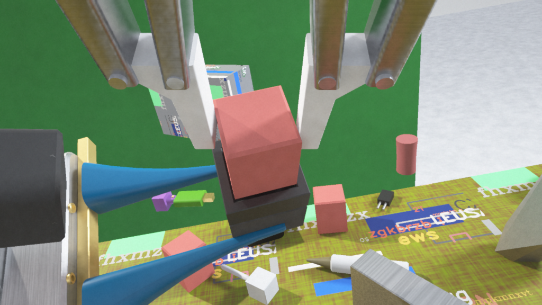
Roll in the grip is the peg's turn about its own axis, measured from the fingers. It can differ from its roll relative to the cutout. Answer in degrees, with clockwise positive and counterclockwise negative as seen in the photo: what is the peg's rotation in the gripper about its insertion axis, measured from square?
-15.3°
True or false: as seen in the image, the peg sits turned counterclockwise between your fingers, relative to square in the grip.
True
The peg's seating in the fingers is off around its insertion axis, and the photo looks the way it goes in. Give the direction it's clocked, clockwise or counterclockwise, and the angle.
counterclockwise, 15.3°
